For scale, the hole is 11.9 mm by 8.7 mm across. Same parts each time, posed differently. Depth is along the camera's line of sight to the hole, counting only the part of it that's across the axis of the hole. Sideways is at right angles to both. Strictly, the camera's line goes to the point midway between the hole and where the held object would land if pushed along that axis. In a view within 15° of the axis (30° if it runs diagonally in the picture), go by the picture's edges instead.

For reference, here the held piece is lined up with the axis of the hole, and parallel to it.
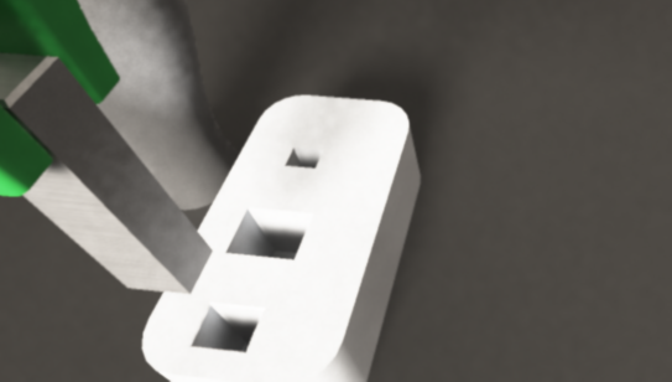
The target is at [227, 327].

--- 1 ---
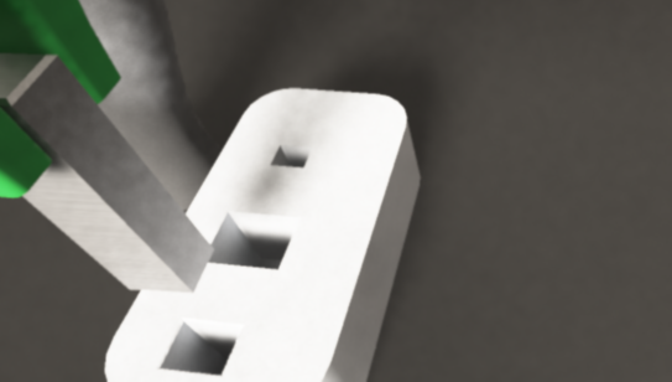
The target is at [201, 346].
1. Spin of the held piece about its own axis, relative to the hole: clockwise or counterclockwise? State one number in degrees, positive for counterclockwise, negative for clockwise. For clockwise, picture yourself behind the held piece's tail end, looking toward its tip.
2
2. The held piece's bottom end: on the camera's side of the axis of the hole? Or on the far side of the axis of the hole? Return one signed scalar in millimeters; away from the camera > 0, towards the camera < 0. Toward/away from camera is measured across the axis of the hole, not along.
6
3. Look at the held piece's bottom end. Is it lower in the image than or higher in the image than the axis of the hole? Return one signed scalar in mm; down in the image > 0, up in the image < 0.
-5

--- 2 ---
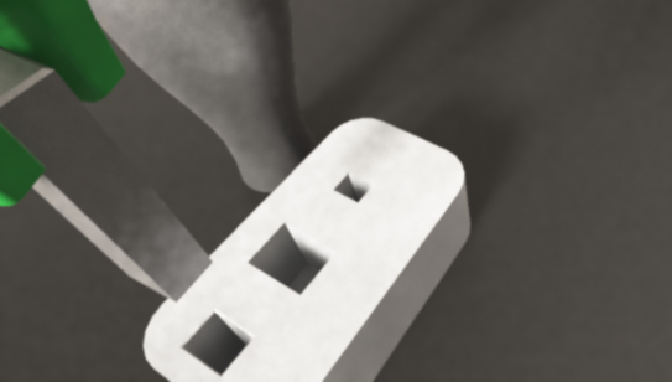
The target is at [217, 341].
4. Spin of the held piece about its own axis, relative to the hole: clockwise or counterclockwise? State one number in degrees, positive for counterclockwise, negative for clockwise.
3
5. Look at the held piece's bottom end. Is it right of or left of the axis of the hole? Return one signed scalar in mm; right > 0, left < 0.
3

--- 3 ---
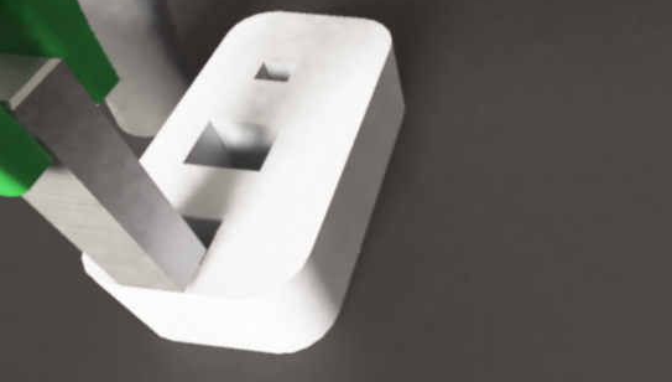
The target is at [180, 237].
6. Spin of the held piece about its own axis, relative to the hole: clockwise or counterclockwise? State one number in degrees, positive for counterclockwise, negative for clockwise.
0
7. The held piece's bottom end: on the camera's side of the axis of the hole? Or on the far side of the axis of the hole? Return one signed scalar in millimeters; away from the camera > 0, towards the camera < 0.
-4
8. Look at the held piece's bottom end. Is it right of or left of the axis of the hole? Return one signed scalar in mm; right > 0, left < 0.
-5

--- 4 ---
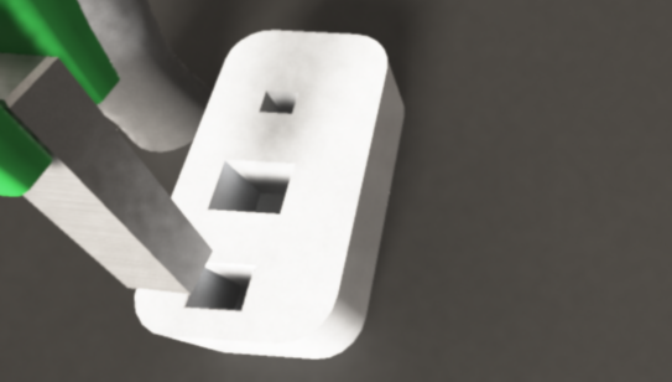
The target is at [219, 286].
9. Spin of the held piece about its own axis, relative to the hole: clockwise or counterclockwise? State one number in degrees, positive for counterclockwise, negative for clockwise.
-2
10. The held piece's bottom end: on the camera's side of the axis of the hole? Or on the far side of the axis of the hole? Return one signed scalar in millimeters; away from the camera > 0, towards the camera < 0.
-2
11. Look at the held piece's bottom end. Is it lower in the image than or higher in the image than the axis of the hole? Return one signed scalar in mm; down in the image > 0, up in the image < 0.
1

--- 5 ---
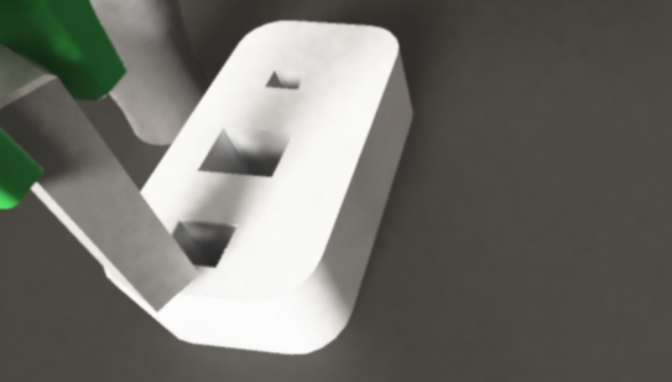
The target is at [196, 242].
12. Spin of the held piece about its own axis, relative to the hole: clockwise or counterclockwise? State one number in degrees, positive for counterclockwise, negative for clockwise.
-25
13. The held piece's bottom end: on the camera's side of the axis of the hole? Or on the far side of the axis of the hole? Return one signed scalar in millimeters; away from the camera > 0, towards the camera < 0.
-5
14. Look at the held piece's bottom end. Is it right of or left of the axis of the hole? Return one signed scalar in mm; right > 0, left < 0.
-8

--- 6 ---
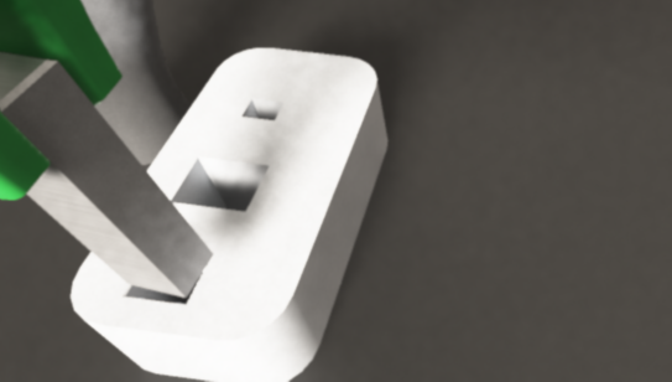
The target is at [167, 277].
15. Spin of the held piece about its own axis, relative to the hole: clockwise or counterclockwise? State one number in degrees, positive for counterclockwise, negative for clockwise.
-6
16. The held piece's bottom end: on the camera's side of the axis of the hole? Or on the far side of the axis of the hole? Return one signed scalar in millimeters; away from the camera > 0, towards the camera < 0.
-7
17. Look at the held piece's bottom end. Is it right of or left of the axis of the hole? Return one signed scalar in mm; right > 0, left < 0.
1

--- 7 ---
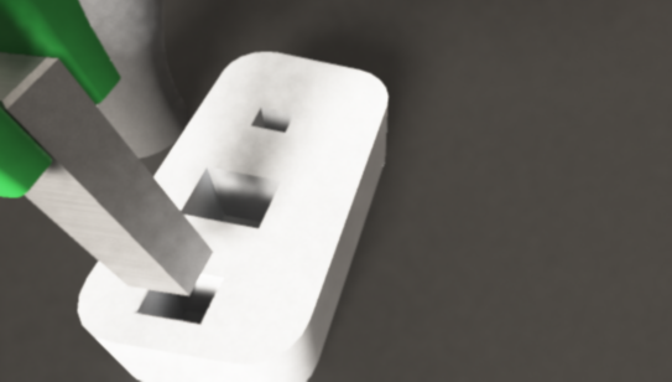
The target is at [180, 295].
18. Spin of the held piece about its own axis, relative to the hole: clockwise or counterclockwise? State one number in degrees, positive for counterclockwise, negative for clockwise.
-2
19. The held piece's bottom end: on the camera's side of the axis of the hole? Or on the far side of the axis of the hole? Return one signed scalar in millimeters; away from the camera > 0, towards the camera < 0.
-1
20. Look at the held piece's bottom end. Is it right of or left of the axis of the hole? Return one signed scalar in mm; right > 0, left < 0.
1
